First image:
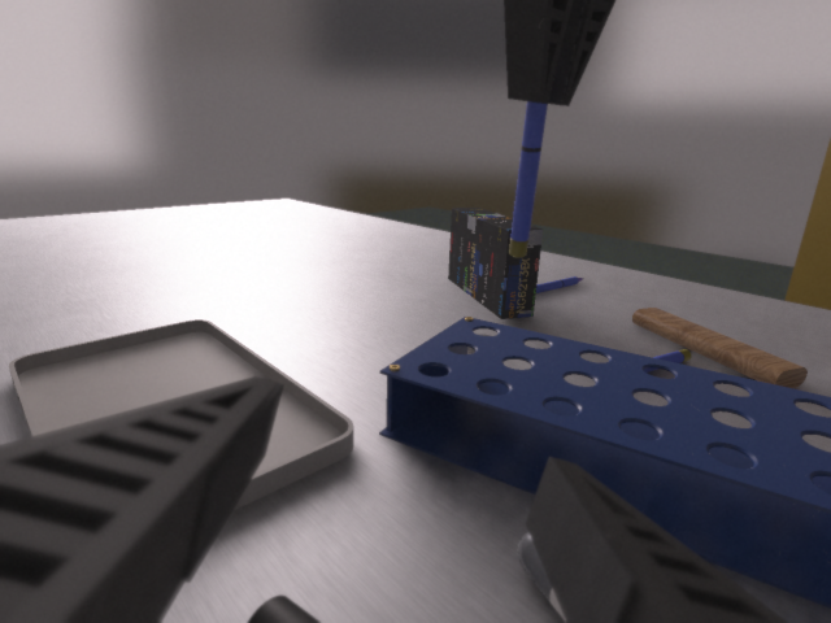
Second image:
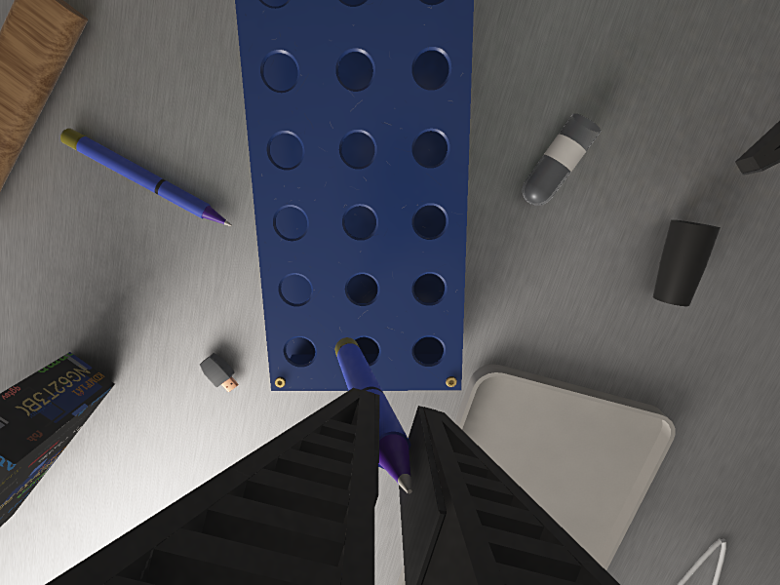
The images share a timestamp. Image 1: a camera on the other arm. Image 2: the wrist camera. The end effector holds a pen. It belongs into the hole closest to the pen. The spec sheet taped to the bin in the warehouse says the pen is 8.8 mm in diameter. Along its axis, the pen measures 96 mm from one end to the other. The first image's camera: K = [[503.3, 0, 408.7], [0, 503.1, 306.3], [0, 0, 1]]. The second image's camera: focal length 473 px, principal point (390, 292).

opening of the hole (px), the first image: (517, 362)
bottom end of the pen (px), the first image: (517, 254)
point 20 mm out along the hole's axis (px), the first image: (521, 327)
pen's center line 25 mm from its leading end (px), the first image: (523, 208)
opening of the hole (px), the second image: (362, 289)
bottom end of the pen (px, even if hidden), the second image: (346, 348)
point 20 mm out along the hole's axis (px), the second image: (358, 301)
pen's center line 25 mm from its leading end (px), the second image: (355, 369)
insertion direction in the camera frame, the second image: [0.02, -0.28, 0.96]
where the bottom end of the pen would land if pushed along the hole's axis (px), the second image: (359, 302)
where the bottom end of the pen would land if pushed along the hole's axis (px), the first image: (507, 358)
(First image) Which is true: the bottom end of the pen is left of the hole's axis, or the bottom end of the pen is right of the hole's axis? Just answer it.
left
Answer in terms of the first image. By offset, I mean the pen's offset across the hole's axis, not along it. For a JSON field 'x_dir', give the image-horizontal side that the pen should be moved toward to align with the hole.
right
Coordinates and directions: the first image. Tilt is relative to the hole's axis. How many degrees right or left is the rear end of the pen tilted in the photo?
2° right.
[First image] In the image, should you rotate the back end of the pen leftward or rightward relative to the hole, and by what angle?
Leftward, 2°
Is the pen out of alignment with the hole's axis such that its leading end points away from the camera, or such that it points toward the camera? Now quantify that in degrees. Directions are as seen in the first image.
15° away
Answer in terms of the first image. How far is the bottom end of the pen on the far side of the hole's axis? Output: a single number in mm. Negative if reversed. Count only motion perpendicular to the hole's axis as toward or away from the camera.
4
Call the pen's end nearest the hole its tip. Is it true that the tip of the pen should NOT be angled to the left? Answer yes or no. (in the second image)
yes
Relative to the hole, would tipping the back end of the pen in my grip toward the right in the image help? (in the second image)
No
